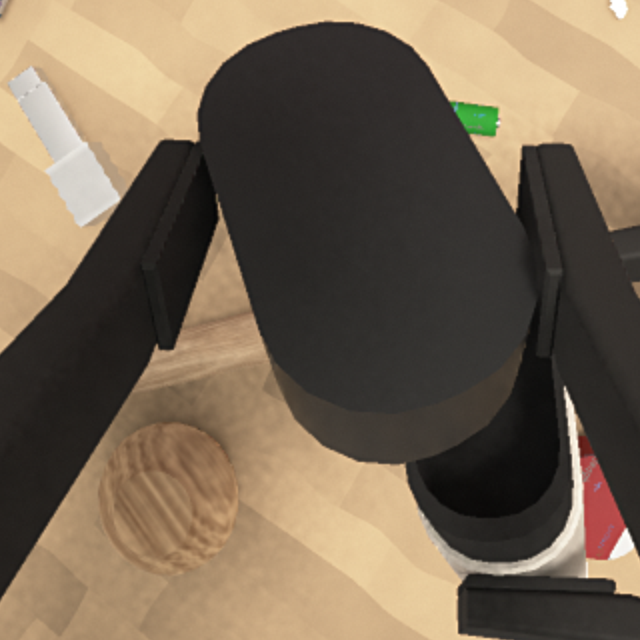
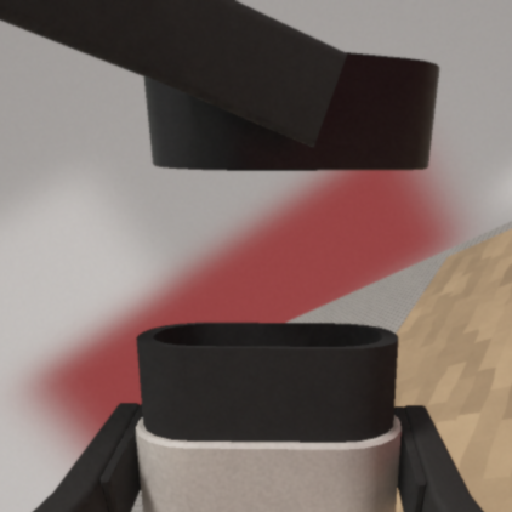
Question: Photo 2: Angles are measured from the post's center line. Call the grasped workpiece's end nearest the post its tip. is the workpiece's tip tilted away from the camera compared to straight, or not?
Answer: yes

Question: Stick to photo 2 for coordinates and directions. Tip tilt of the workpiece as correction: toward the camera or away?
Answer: As correction, the tip should be tilted 10° toward the camera.

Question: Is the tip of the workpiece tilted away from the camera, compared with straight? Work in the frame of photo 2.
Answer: Yes

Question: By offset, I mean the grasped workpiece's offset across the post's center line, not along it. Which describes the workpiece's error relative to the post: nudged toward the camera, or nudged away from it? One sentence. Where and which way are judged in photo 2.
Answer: It's nudged away from the camera.

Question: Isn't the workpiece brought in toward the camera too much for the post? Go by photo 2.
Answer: No

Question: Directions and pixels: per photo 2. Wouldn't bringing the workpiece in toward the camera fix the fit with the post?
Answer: Yes

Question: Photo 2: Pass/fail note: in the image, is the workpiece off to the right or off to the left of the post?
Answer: Off to the right

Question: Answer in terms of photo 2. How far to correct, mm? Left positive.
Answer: 5.1 mm

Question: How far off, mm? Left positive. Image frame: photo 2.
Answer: -5.1 mm
